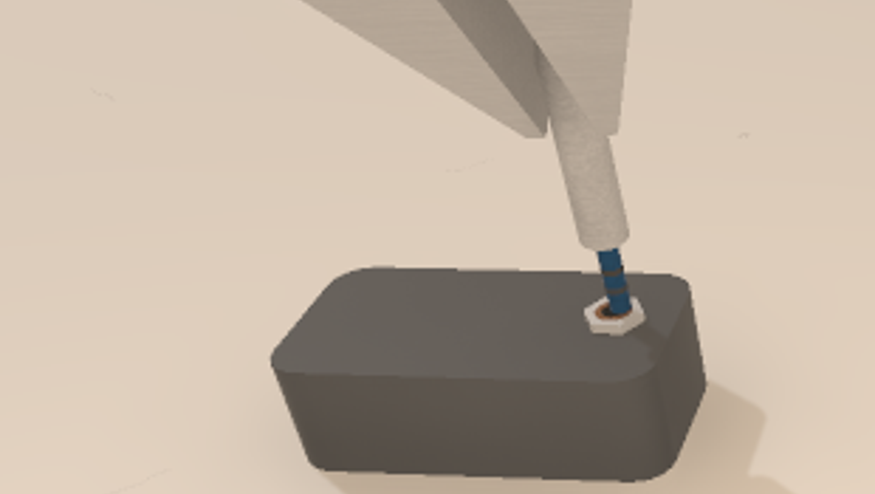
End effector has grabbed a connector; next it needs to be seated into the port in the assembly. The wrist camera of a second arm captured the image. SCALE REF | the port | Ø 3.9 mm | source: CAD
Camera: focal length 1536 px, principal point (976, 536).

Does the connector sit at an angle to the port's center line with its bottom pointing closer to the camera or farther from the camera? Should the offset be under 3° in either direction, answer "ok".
Farther

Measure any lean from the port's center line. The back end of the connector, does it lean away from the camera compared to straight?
No

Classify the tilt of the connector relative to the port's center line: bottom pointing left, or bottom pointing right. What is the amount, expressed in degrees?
Right, 1°

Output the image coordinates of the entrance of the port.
(613, 310)

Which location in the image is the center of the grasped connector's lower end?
(621, 309)

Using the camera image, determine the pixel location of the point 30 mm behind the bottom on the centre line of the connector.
(582, 144)

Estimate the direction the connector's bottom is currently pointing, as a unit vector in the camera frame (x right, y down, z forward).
[0.02, 0.70, 0.72]

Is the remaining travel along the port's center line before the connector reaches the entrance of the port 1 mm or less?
Yes

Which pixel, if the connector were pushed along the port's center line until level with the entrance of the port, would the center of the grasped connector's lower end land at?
(621, 311)

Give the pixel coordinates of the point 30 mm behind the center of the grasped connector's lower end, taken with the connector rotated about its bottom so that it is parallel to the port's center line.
(585, 132)

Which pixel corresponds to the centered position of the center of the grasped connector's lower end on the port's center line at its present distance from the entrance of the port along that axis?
(613, 309)
